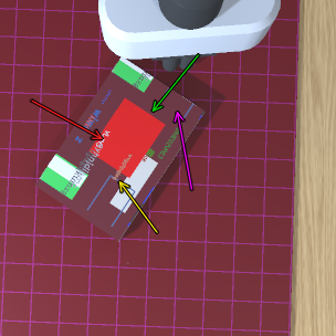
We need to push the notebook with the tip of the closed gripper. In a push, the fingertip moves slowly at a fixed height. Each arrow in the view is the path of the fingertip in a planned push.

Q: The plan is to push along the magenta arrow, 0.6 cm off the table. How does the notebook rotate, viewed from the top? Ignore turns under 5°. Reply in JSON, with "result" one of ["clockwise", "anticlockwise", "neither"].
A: {"result": "anticlockwise"}
